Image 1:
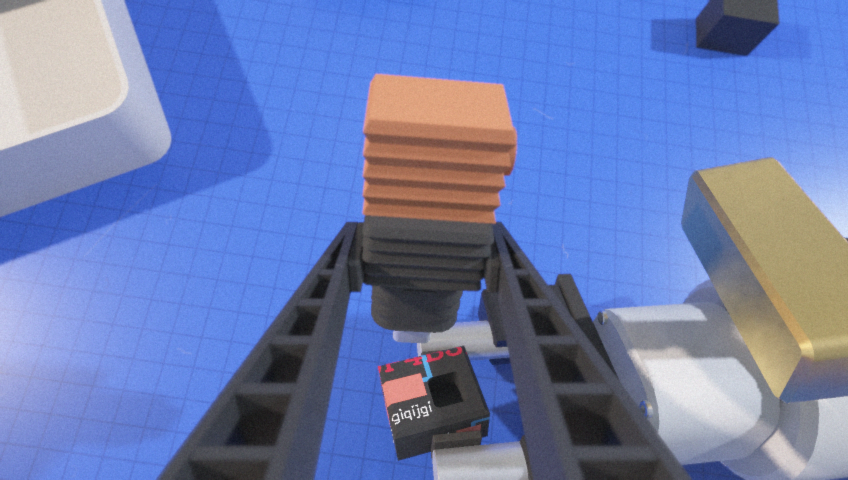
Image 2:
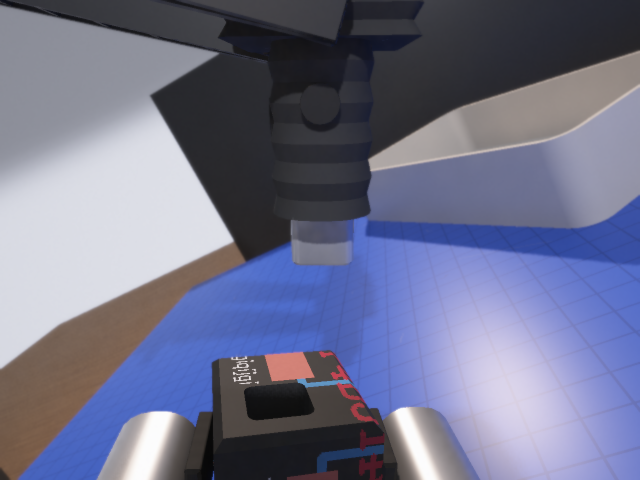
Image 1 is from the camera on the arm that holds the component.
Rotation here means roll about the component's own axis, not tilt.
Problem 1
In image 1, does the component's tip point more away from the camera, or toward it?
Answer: away

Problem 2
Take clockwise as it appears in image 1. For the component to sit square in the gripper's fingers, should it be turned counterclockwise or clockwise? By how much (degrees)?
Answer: 0°

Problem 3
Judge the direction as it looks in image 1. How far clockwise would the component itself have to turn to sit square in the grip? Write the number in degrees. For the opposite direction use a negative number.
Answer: 0
